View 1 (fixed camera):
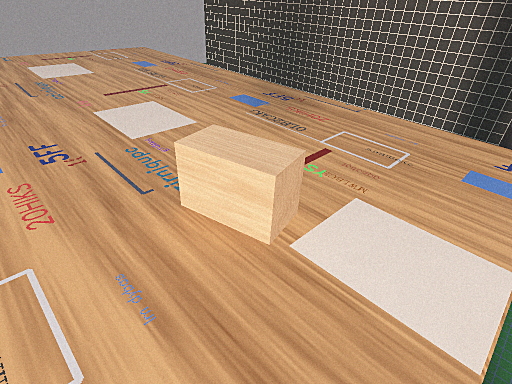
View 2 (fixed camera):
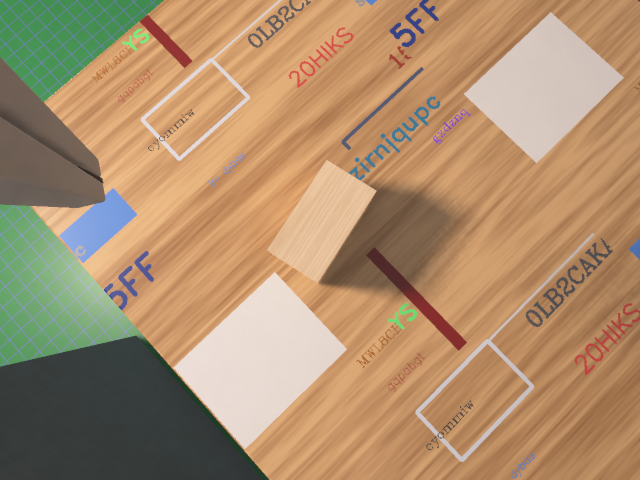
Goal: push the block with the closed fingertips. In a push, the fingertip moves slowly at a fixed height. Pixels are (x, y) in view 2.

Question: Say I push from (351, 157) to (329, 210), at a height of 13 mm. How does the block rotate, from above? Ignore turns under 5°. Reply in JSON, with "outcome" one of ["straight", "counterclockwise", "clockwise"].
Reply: {"outcome": "straight"}
